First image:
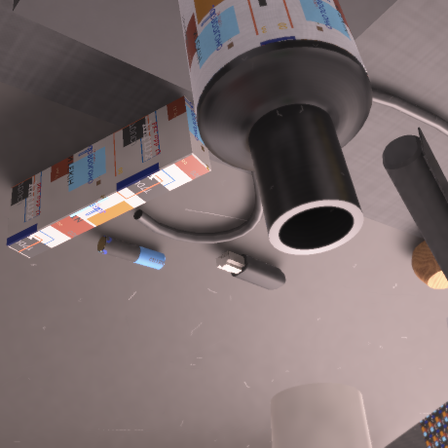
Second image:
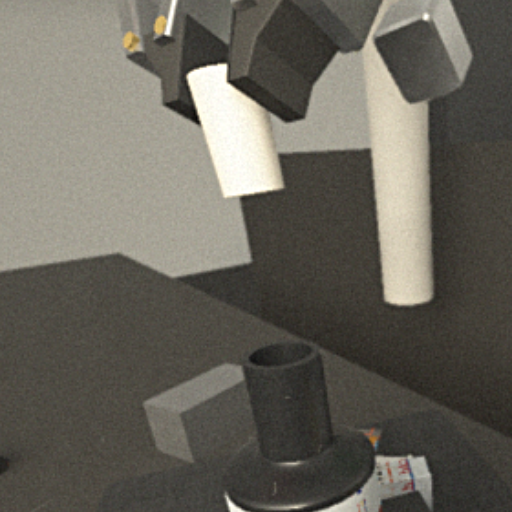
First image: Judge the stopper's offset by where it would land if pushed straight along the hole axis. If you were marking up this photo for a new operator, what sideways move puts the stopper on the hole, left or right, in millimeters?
Right, 9 mm
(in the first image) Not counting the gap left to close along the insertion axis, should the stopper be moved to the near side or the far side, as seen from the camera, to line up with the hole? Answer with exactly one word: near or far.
far
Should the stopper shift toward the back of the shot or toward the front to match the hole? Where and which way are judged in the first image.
Toward the back
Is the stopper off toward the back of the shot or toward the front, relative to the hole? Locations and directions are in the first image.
Toward the front
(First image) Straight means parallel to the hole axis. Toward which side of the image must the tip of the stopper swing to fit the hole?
Left
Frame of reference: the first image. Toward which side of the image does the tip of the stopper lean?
Right
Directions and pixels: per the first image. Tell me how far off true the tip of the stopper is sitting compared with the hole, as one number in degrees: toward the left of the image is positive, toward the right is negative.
-6°
